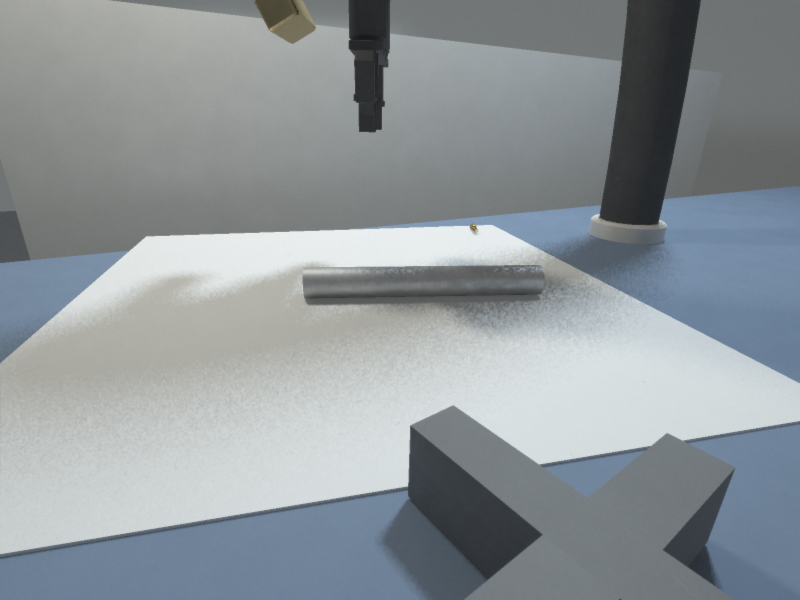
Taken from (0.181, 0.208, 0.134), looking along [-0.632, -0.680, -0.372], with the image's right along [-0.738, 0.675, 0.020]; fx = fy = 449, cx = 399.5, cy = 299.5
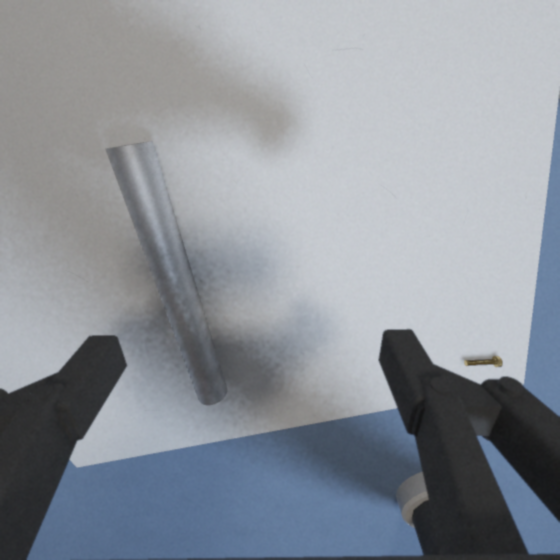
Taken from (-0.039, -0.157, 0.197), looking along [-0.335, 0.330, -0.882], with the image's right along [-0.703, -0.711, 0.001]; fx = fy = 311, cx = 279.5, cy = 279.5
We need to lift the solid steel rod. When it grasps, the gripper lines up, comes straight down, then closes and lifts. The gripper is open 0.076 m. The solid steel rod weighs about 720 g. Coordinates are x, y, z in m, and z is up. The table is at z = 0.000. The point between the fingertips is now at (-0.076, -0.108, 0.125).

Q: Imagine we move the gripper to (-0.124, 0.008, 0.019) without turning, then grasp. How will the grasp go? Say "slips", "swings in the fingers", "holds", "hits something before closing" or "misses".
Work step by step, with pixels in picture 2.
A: Open fingertips: (155, 374) and (253, 372)
Their height above the table: 0.019 m
Way in: clear.
The fingers overlap it by 0.006 m from their tips.
They meet a corner or a slope.
That's too steep for friction to hold.
Answer: slips
